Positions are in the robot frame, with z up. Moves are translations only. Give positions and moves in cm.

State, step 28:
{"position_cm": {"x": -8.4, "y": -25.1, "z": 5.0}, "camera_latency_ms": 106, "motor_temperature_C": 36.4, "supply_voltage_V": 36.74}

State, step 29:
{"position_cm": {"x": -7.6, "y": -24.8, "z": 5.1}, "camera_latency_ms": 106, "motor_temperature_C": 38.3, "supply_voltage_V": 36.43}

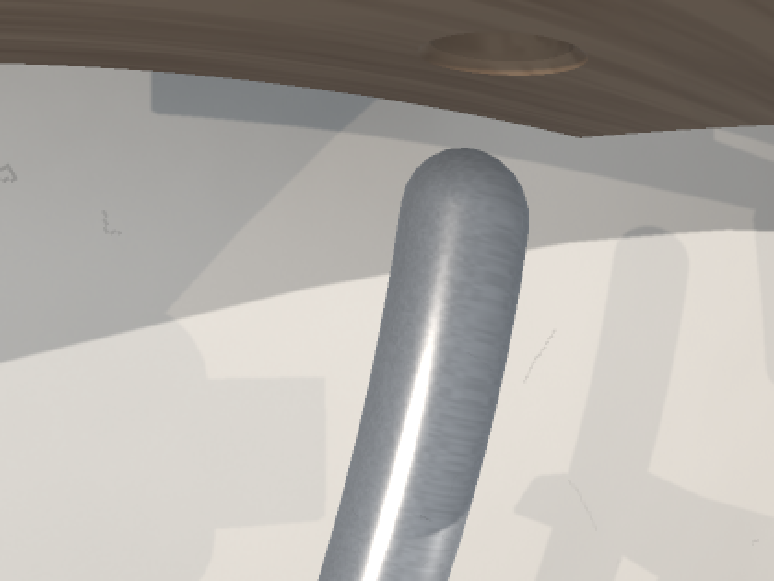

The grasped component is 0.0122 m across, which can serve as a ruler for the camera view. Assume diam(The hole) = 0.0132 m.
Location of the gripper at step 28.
{"x": -8.4, "y": -25.1, "z": 5.0}
